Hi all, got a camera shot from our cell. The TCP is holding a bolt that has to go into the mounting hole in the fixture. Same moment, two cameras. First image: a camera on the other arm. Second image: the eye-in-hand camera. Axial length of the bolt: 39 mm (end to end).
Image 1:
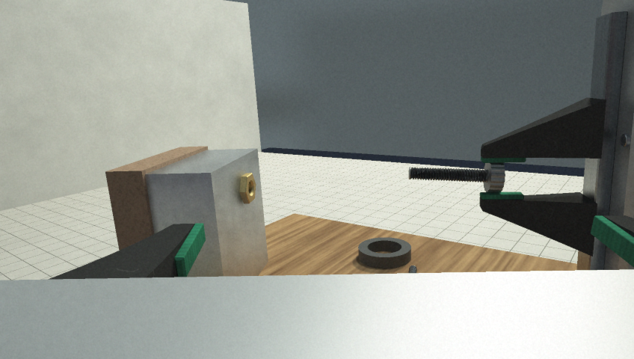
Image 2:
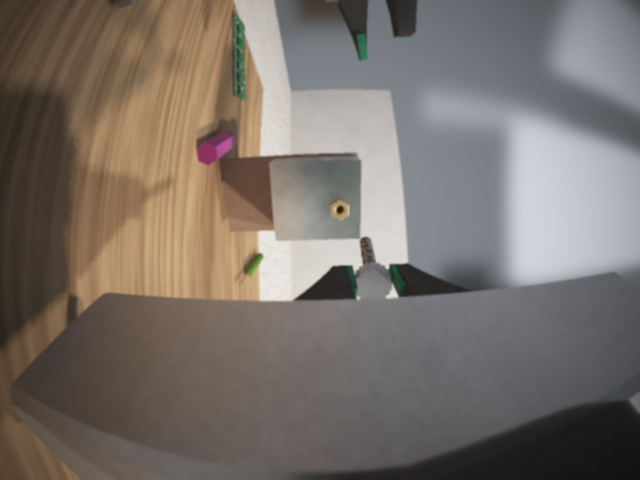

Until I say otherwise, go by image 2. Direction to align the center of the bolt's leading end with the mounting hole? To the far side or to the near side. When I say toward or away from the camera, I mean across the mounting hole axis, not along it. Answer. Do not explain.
far side

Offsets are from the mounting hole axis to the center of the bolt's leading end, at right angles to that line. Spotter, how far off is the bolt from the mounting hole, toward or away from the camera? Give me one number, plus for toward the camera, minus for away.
+3.2 mm

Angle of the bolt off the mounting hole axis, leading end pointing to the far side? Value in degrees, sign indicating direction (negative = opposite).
-1

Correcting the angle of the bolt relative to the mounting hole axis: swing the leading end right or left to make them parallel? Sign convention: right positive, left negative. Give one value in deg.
-5

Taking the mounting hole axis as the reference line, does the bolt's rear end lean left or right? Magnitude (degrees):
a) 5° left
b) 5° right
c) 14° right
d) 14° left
a

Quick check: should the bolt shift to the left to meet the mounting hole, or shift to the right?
It should shift to the left.
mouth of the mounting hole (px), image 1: (251, 188)
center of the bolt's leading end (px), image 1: (409, 173)
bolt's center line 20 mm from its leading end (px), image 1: (454, 174)
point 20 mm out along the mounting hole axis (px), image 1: (289, 187)
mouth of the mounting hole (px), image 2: (339, 210)
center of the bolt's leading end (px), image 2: (365, 241)
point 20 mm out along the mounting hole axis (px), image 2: (341, 217)
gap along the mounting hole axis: 77.5 mm
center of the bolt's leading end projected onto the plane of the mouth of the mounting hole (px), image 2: (349, 202)
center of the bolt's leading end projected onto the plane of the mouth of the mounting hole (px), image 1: (245, 176)
